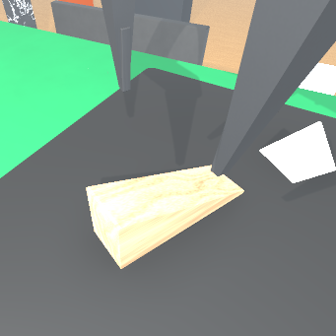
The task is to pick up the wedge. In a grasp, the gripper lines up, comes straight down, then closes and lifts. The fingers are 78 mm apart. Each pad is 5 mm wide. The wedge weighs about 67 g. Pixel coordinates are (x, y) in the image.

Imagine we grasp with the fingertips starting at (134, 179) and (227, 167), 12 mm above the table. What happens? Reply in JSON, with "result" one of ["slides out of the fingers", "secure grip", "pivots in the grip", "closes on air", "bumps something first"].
{"result": "slides out of the fingers"}
